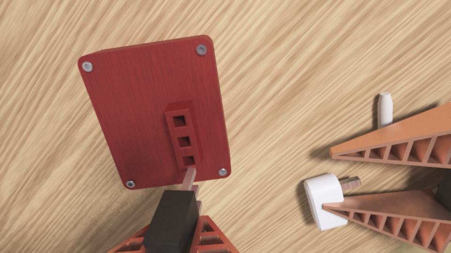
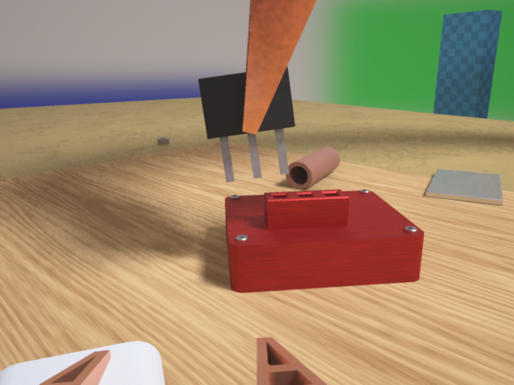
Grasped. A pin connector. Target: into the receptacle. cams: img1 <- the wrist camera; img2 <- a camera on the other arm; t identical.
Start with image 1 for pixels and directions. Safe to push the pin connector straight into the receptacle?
Not yet. Swing the pin connector's rear end 6° right and 9° closer to the camera, pivoting on its tip. Twist it 4° counterclockwise, as seen from its rear end. Shift the pin connector 10.3 mm left and 19.9 mm closer to the camera. Then guide it straight in.
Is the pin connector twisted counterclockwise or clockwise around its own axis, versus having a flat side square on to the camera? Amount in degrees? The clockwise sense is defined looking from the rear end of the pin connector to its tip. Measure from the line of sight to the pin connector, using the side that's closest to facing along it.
counterclockwise, 20°
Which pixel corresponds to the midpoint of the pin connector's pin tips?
(195, 187)
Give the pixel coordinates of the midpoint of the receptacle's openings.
(184, 142)
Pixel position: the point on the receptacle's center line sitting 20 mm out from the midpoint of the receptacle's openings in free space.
(178, 163)
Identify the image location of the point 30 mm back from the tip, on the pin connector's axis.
(180, 238)
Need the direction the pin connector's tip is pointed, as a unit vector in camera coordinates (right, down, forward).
[0.11, -0.53, 0.84]
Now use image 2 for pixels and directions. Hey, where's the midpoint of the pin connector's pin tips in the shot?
(257, 177)
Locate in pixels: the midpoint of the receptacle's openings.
(305, 194)
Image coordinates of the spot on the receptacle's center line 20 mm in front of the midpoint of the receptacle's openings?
(306, 151)
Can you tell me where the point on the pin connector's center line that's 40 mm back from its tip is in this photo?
(244, 85)
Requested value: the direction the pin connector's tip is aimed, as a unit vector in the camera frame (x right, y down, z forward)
[0.14, 0.98, 0.14]
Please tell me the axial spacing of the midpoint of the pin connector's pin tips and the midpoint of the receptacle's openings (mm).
9.6 mm
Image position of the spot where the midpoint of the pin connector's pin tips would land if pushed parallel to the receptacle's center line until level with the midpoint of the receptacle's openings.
(257, 198)
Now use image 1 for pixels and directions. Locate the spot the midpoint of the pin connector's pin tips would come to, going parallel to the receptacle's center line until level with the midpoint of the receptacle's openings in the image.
(197, 176)
